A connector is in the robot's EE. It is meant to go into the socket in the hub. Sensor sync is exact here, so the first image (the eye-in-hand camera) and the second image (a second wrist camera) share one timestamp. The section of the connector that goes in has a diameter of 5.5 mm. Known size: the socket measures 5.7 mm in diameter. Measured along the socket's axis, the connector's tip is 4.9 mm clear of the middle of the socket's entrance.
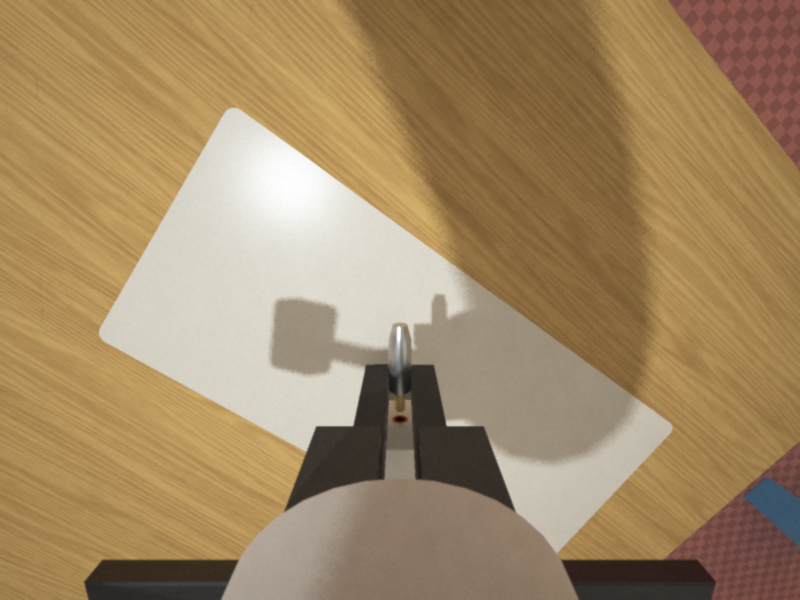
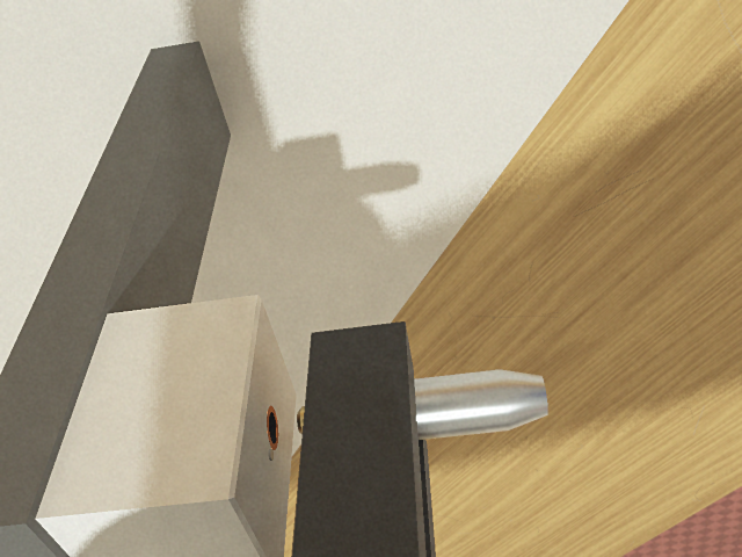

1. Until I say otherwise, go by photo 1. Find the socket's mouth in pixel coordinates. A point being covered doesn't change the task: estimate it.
(400, 419)
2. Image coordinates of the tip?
(399, 409)
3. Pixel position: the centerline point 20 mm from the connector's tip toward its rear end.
(399, 372)
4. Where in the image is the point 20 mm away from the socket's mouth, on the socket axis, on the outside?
(400, 382)
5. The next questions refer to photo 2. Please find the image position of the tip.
(299, 422)
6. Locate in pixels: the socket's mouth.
(272, 427)
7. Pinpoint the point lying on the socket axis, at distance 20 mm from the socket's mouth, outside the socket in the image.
(382, 415)
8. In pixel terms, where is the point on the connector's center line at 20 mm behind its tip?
(409, 410)
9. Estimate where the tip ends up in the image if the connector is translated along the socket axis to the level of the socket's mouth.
(272, 425)
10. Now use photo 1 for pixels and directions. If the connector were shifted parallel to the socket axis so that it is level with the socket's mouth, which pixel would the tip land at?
(399, 418)
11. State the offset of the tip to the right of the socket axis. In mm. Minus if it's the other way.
0.0
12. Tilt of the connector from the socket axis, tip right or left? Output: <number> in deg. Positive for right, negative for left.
0
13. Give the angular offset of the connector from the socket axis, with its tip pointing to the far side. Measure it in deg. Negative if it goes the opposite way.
0
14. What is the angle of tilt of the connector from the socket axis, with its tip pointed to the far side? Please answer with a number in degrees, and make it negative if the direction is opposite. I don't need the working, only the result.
0
